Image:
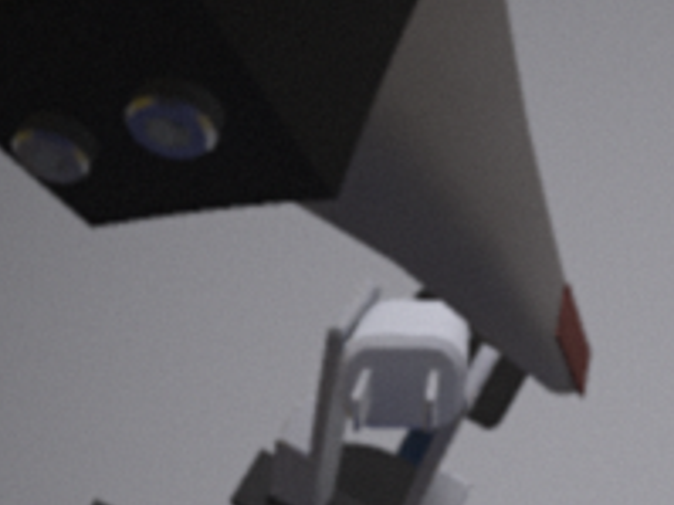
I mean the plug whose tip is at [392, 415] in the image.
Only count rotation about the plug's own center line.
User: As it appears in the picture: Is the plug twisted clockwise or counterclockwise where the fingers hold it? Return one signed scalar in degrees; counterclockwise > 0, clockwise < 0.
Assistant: 25.0

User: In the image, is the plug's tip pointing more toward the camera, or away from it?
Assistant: toward

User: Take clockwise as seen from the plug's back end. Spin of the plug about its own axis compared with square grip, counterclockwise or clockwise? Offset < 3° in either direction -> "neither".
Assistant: clockwise
